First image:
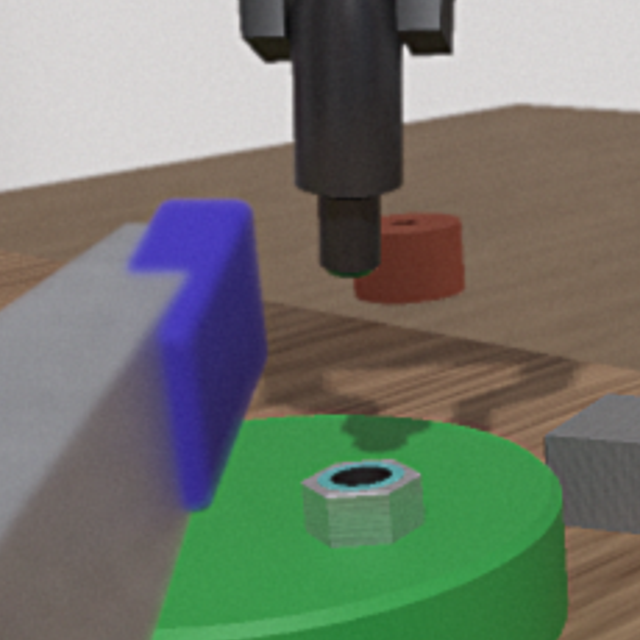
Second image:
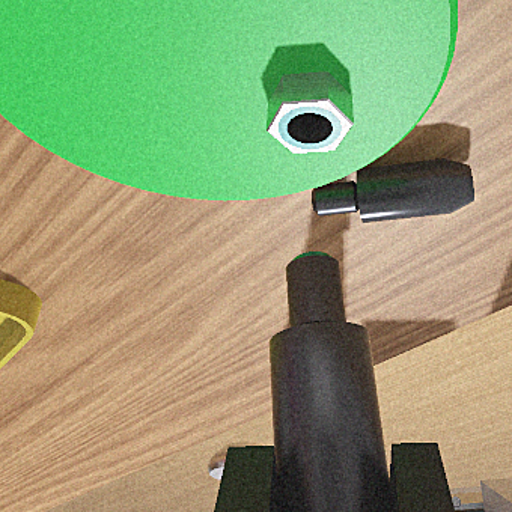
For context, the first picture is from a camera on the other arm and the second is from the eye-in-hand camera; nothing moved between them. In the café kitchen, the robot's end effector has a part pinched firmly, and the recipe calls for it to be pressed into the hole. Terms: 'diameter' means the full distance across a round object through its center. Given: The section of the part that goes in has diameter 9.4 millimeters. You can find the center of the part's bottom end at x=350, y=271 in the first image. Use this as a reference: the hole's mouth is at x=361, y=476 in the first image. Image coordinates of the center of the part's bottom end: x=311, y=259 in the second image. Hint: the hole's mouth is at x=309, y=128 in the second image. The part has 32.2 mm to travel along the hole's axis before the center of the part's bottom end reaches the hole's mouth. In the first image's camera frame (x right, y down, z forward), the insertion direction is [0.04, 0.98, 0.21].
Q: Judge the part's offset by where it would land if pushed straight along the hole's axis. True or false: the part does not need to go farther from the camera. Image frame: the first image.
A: True
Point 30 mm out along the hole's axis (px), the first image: x=345, y=288
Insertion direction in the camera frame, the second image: [-0.02, -0.76, 0.65]
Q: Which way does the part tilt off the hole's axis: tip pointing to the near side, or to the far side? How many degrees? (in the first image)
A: Far side, 6.7°
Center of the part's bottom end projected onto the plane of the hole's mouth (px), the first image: x=366, y=473
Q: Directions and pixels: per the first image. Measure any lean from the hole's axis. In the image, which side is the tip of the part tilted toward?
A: Left
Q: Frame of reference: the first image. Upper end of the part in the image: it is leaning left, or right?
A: right
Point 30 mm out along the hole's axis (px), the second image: x=308, y=252
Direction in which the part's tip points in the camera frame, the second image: [-0.10, -0.82, 0.56]
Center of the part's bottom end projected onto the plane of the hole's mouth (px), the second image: x=312, y=124
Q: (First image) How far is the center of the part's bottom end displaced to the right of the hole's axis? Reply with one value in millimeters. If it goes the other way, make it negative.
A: 0.8
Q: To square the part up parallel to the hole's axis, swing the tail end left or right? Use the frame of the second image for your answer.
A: Left
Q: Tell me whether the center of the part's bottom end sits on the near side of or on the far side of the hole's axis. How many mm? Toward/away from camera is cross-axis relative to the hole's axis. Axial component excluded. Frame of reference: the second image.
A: Near side, 1.4 mm
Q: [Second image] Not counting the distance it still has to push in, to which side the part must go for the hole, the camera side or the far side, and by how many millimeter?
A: To the far side, 1.4 mm.
